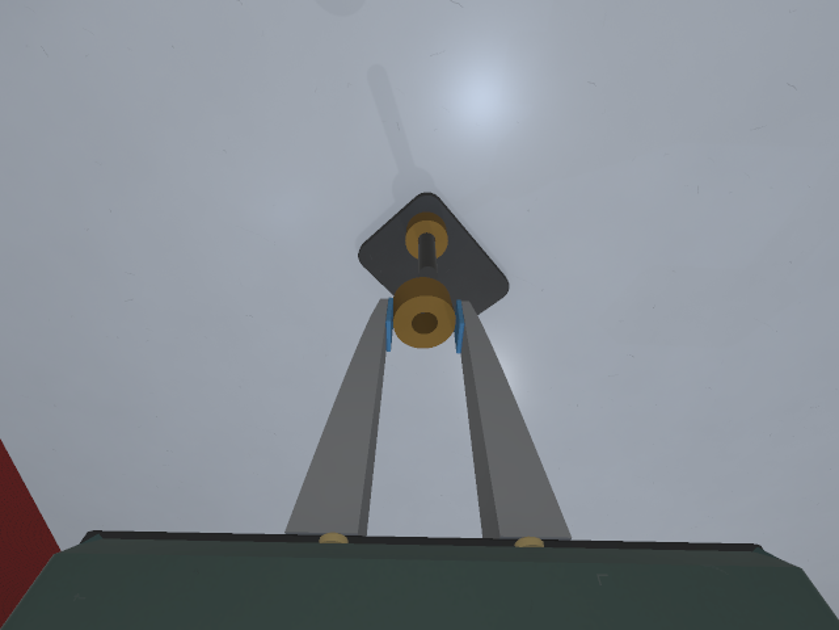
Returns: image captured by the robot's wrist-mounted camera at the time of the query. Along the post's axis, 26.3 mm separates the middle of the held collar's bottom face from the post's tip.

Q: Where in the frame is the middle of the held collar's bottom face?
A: (421, 302)
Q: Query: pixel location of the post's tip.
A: (428, 275)
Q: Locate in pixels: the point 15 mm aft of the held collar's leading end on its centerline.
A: (424, 322)
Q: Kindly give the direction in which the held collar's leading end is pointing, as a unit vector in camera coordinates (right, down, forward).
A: [-0.07, -0.53, 0.85]
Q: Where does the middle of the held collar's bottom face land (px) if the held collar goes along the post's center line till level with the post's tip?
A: (421, 275)
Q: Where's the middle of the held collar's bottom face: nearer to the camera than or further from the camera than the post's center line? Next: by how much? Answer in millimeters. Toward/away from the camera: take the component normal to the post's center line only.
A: Nearer, 0.2 mm
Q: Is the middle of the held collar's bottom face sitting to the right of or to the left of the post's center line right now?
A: Left
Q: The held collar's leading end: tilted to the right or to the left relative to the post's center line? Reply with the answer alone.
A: Left
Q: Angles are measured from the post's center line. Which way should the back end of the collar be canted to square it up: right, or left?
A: It should be canted left.
